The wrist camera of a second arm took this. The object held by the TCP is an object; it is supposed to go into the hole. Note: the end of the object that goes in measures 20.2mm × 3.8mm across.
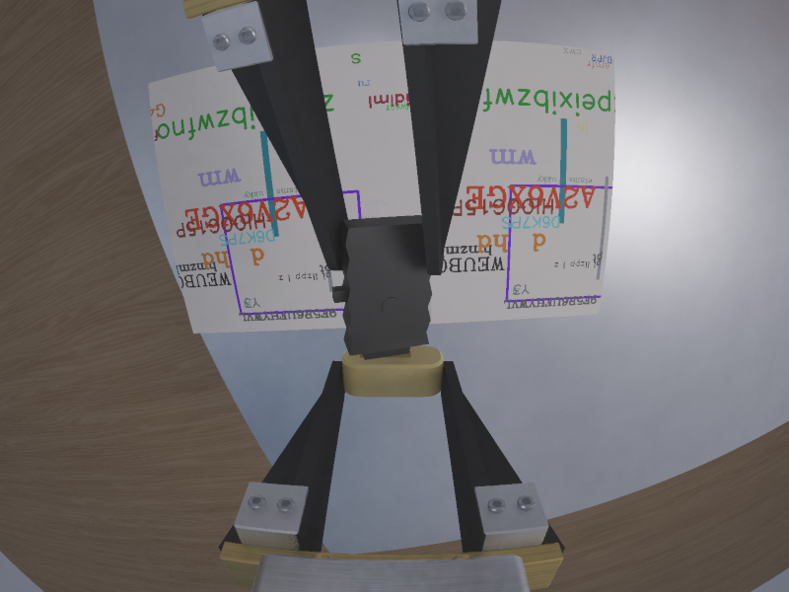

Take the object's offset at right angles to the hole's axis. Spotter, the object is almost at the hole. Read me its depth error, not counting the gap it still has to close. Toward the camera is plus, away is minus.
+5 mm
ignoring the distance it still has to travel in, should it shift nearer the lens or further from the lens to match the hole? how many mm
further from the lens, 5 mm
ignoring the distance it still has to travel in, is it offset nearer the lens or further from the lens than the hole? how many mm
nearer the lens, 5 mm
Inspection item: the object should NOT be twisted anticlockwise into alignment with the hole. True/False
True
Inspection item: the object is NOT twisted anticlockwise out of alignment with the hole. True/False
False
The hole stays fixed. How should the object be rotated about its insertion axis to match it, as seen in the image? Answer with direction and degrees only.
clockwise 17 degrees
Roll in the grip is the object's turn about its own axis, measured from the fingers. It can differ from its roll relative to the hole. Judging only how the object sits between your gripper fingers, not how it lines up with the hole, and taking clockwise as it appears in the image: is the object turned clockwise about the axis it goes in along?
No
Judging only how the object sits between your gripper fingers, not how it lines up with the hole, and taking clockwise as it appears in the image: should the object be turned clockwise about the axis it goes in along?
Yes
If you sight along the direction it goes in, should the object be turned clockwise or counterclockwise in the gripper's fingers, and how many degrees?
Clockwise, 29 degrees
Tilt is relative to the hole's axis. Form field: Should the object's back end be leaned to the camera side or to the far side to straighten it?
The back end should be leaned 3° to the far side.
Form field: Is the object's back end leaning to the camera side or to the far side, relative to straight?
The back end leans 3° to the camera side.
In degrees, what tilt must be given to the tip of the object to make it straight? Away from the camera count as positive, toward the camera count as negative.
-3°
